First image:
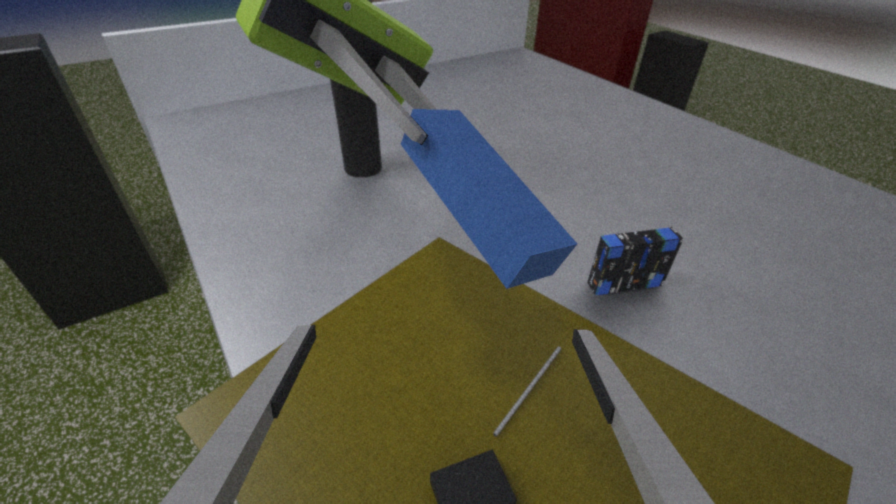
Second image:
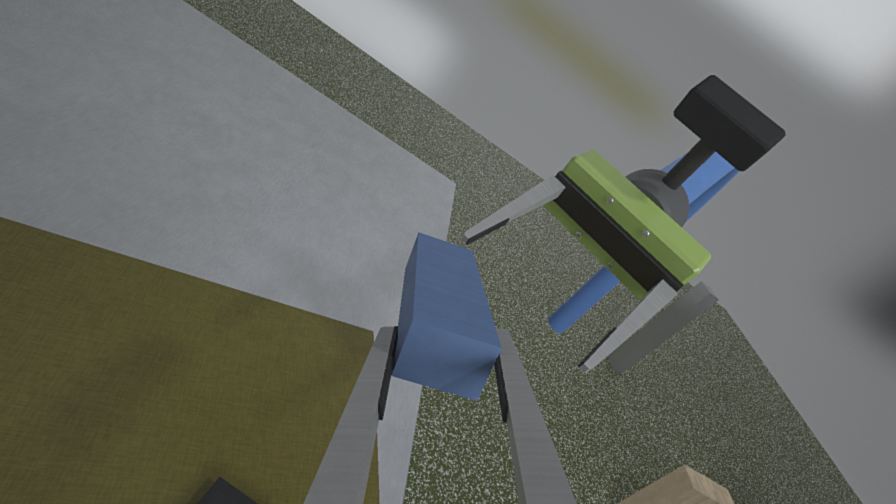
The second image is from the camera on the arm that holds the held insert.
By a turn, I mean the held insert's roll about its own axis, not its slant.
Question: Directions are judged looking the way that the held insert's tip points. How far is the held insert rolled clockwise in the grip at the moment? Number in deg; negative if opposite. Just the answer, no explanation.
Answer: 19
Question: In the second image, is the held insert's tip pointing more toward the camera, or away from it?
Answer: away
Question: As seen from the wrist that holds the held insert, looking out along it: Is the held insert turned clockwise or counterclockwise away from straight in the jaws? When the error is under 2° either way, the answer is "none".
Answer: clockwise
